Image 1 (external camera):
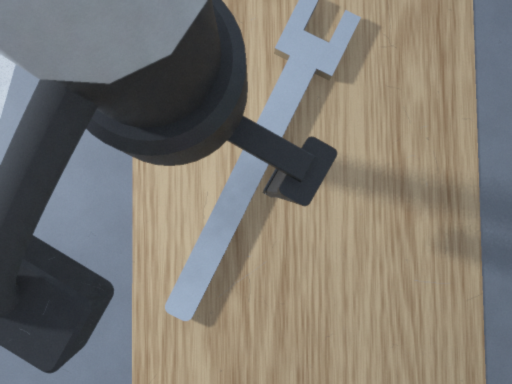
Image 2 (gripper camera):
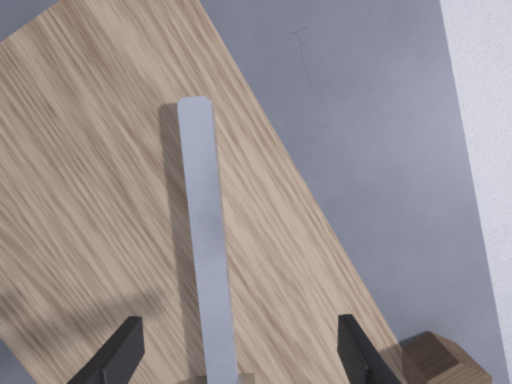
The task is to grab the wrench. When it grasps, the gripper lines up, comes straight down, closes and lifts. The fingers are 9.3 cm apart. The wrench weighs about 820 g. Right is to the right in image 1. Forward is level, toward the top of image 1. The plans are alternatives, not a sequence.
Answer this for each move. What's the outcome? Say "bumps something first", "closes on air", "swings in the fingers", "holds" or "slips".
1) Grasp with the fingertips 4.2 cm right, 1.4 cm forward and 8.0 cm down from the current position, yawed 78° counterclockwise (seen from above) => bumps something first
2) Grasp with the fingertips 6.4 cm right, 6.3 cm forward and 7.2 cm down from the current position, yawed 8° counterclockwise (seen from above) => closes on air
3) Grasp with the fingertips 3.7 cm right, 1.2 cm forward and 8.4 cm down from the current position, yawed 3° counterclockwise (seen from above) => holds
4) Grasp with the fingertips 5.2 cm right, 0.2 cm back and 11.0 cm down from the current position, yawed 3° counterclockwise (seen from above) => bumps something first
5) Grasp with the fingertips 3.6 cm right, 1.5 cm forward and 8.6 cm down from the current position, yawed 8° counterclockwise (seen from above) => holds
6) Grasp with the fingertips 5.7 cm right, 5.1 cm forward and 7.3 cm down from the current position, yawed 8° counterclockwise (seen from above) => closes on air
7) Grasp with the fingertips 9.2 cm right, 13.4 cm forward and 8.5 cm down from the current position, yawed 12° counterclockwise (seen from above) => swings in the fingers
